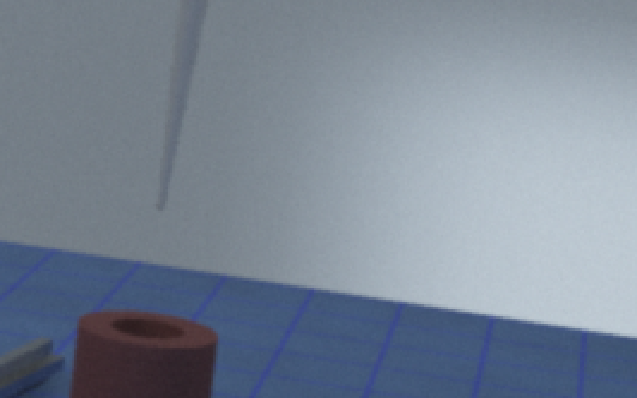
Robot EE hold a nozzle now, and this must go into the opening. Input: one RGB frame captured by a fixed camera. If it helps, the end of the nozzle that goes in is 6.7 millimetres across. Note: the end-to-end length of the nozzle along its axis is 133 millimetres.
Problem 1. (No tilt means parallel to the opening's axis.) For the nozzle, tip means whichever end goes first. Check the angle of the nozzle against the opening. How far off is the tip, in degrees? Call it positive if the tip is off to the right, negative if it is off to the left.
-2.3°
